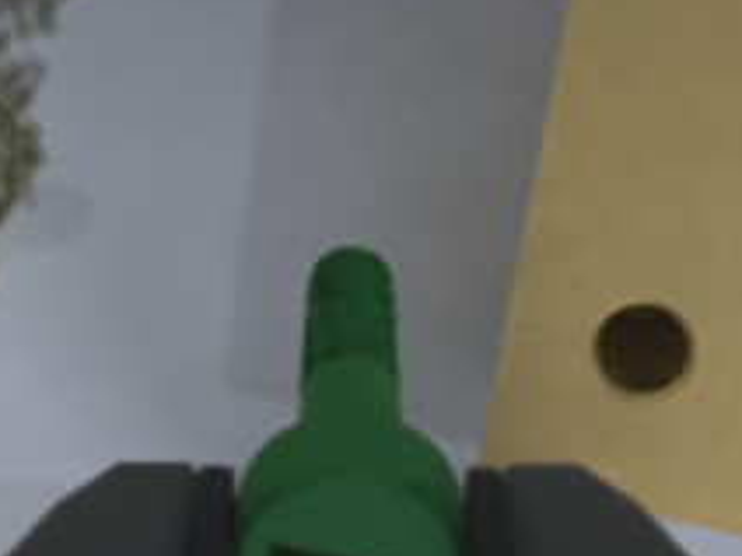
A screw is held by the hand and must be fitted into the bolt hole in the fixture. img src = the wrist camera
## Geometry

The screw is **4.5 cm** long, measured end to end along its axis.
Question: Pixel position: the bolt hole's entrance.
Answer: (641, 351)
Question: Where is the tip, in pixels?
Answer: (350, 284)
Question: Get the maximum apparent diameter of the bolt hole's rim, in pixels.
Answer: 95 px
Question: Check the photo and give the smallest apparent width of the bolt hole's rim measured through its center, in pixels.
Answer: 91 px
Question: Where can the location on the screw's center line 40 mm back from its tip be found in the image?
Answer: (349, 531)
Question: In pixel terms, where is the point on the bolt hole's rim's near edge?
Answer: (656, 307)
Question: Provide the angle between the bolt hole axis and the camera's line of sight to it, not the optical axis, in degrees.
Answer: 18 degrees
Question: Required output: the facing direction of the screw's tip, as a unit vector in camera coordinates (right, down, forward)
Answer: [-0.01, -0.53, 0.85]
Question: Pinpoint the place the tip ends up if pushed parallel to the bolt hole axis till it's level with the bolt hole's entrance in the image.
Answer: (363, 266)
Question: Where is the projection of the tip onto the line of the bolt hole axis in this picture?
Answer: (642, 373)
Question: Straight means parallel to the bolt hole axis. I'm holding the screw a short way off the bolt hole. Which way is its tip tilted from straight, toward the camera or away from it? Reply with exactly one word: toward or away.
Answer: toward
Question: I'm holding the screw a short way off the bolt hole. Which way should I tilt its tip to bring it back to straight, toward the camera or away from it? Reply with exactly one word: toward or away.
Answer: away
